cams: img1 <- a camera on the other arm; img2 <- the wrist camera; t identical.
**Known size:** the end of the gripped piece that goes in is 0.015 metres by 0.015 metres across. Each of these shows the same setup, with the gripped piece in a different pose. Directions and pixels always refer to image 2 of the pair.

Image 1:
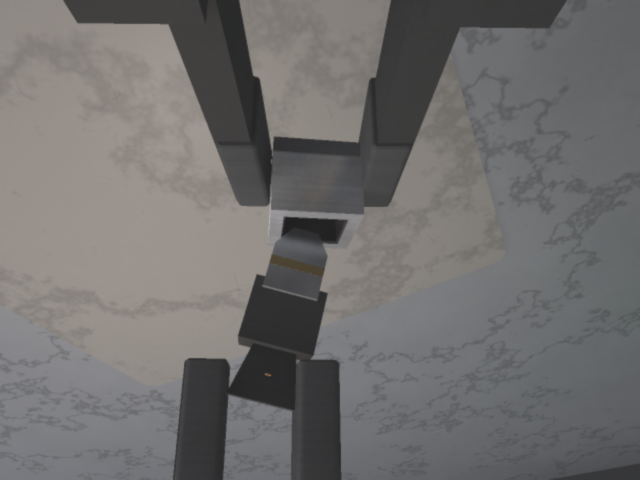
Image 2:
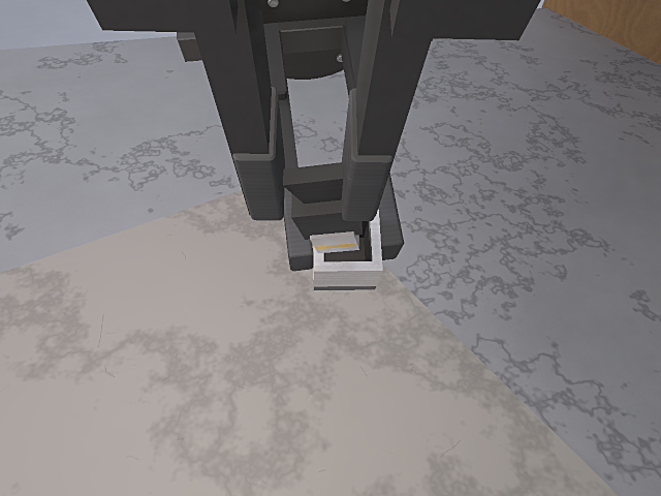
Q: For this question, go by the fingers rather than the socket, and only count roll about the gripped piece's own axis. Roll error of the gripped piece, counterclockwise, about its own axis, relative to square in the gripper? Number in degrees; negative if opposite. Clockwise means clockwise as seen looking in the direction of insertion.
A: 0
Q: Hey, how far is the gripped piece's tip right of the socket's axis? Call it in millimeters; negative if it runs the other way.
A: -1.9
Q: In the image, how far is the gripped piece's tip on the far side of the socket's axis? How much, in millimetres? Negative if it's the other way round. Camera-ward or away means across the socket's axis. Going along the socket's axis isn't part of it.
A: -1.5
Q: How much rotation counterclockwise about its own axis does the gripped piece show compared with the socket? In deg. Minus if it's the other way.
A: -1
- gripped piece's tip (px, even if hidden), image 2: (342, 241)

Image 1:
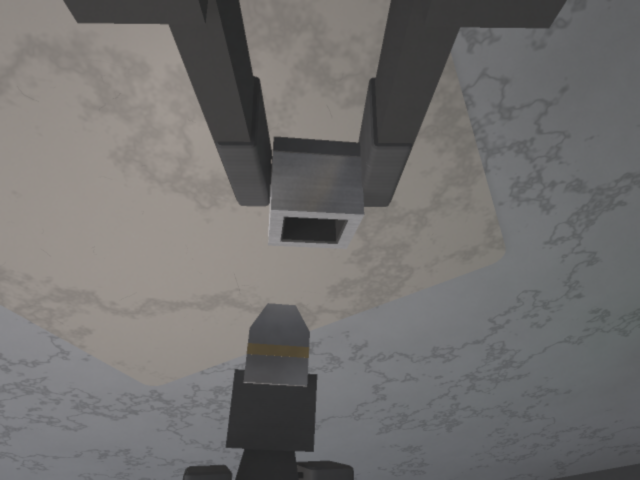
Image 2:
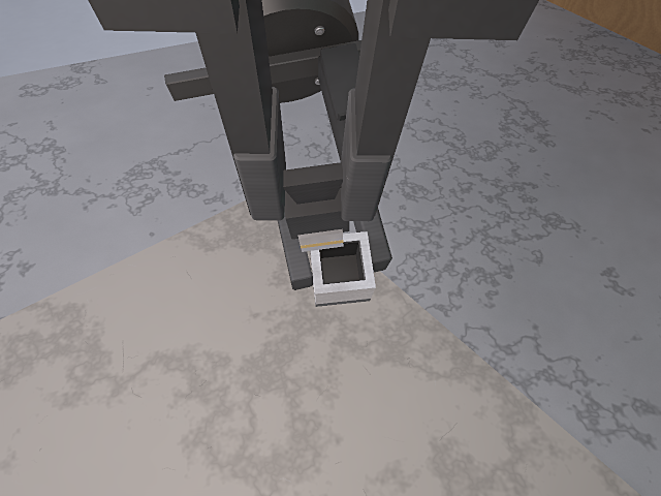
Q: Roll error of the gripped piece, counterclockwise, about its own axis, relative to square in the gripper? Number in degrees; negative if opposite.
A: 7
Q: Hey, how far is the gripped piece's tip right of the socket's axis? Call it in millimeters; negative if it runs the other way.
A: -9.2
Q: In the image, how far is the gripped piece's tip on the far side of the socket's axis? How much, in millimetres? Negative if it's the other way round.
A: 0.8
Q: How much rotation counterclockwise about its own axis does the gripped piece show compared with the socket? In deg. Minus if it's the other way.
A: 1
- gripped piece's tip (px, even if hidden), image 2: (321, 238)

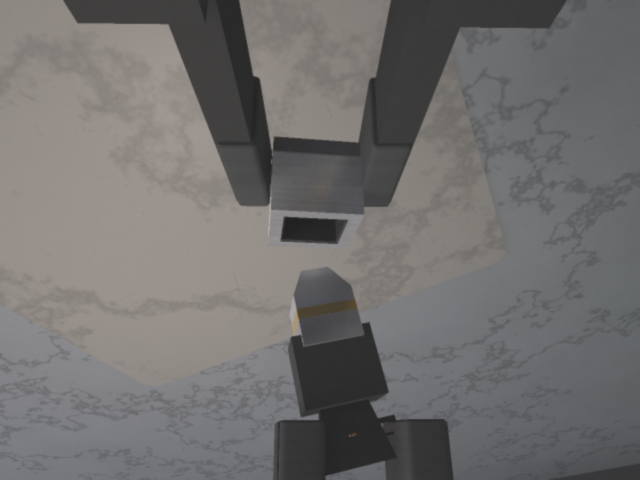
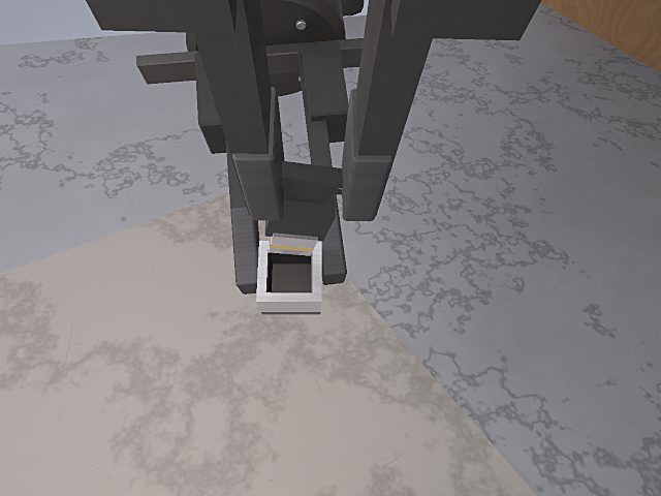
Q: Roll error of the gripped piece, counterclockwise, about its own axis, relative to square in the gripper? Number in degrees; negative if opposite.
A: 1
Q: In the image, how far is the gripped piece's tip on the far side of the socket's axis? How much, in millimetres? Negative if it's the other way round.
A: 5.6
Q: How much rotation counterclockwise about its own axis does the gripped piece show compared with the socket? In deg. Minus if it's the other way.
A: 0
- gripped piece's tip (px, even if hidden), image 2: (286, 244)
